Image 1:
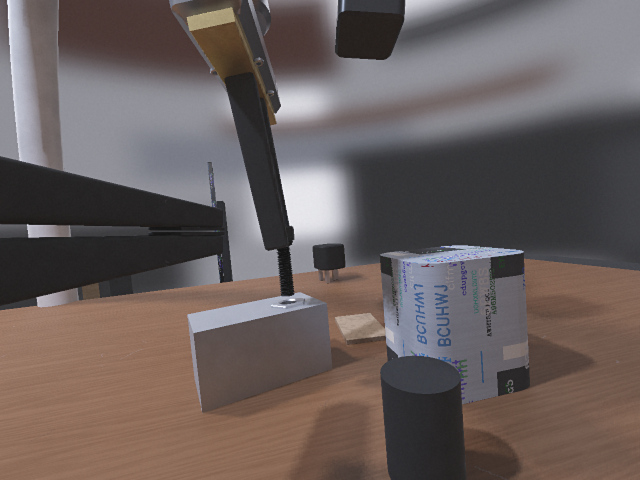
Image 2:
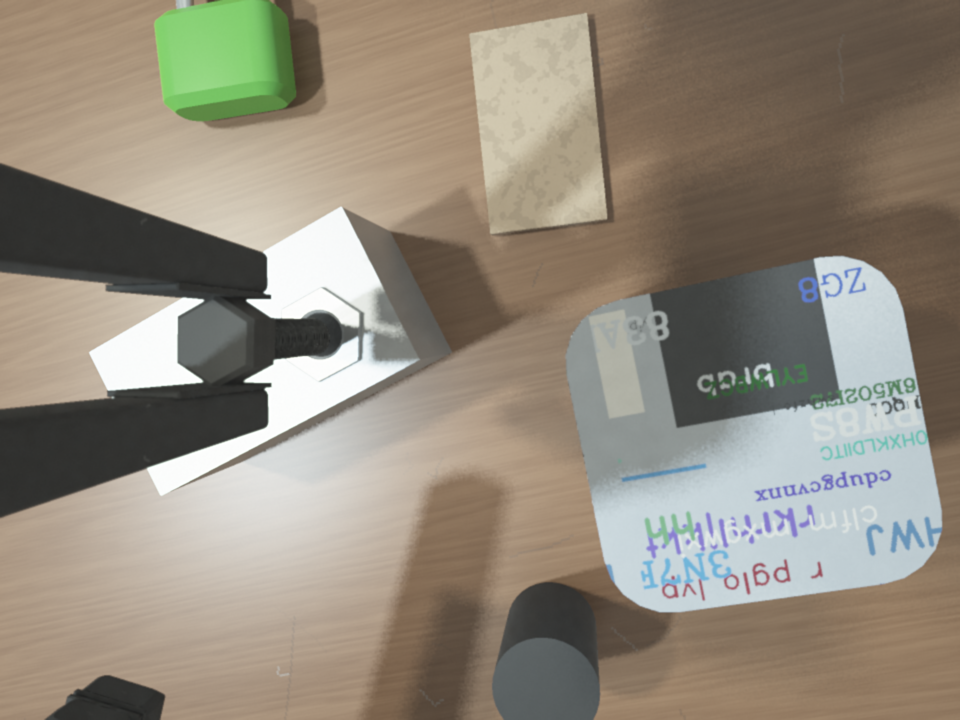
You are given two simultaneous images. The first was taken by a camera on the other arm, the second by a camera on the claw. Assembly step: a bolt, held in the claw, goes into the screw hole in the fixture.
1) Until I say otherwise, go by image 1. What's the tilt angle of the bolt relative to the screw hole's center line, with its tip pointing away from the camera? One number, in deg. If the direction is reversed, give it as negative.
0
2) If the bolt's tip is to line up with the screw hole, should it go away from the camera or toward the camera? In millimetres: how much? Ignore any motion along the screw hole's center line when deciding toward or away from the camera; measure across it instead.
0.4 mm away
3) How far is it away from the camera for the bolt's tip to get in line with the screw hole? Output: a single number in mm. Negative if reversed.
0.4
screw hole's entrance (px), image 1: (288, 301)
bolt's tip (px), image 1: (287, 295)
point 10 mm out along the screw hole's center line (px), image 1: (286, 283)
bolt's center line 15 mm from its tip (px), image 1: (285, 268)
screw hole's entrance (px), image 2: (319, 334)
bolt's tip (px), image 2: (312, 337)
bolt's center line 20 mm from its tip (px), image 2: (267, 339)
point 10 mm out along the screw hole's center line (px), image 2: (299, 335)
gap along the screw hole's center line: 3.8 mm
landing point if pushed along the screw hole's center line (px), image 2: (319, 336)
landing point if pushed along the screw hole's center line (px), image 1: (288, 301)
